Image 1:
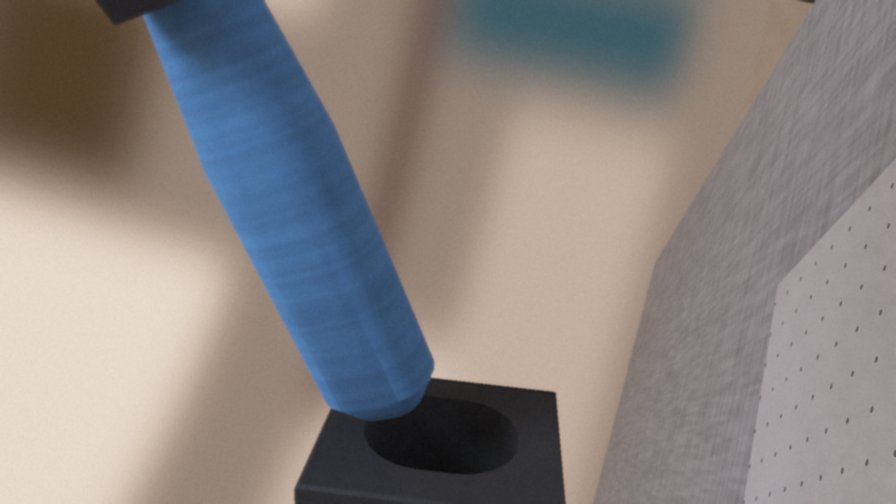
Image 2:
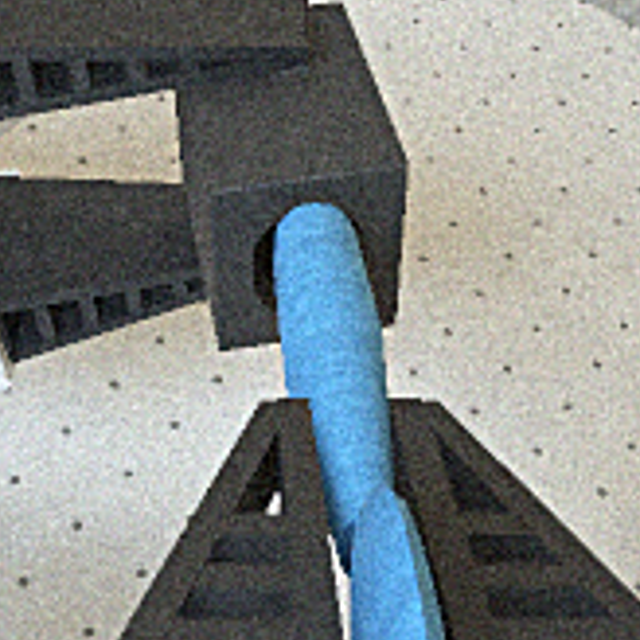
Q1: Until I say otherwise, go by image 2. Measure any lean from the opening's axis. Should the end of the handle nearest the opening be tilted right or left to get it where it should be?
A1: left
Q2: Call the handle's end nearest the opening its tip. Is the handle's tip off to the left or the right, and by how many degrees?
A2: The right, 2°
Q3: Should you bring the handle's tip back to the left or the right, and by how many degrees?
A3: The left, 2°
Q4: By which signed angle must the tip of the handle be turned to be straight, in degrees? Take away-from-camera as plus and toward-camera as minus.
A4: -23°
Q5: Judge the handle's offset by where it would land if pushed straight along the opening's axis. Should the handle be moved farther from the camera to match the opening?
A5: Yes
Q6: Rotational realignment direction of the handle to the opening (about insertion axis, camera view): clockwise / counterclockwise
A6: counterclockwise
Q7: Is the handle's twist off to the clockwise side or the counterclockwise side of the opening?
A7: clockwise
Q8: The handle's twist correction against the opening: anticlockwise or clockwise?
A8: The twist correction is anticlockwise.
